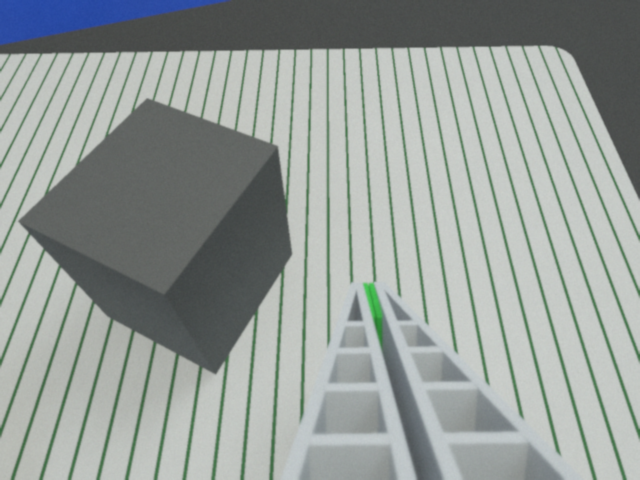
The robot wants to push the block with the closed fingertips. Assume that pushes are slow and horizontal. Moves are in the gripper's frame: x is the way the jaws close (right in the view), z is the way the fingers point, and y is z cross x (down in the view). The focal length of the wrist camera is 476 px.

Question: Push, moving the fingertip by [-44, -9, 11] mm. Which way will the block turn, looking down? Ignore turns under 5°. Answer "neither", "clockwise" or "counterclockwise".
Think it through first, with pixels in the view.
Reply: The push goes from [367, 309] to [202, 264].
In the view, it goes mostly left.
The center of mass is at [182, 241]. Projected to the push's height, it's at [174, 222].
The push's line passes below the center of mass.
Pushing left, below the center of mass, turns it clockwise.
Answer: clockwise

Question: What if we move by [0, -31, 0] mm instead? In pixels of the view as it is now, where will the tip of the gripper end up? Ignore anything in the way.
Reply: [368, 189]

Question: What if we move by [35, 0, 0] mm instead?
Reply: [506, 307]

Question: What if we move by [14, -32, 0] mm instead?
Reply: [427, 183]

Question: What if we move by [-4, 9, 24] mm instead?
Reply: [347, 302]
